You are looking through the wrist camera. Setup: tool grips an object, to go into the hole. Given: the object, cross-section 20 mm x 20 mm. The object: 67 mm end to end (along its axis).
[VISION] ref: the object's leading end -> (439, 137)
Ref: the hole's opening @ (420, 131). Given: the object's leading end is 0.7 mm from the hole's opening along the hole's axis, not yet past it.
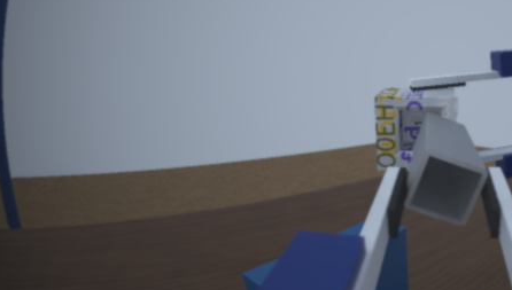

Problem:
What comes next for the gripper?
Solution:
Roll the object 21° counterclockwise, as seen from its back end. Shift the object 9.2 mm left and 2.7 mm toward the top of the picture. Then guide it straight in.
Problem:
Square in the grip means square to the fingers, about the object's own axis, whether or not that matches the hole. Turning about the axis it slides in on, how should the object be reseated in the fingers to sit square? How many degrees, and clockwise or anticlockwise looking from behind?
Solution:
21 degrees anticlockwise
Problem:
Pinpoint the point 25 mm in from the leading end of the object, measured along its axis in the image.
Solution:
(440, 151)
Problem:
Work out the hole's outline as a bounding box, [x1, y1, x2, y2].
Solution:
[398, 110, 441, 152]
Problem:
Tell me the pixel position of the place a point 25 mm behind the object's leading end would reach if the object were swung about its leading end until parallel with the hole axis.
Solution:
(439, 153)
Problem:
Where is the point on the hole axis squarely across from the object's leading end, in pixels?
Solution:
(420, 132)
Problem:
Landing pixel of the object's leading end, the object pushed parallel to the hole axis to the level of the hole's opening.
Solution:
(439, 137)
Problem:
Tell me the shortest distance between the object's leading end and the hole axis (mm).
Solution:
9.5 mm
